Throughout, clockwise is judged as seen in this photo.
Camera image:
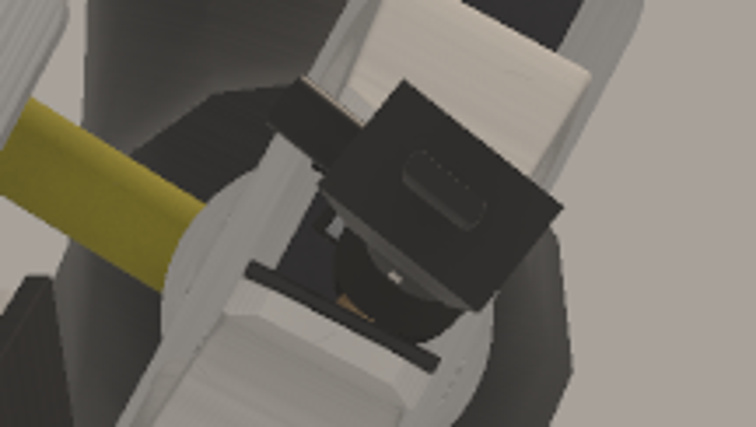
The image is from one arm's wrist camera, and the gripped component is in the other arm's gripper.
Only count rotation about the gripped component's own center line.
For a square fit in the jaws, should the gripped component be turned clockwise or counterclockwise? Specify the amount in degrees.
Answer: Counterclockwise, 11°

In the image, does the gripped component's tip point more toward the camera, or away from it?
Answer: Toward

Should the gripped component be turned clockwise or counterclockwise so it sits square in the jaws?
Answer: Counterclockwise
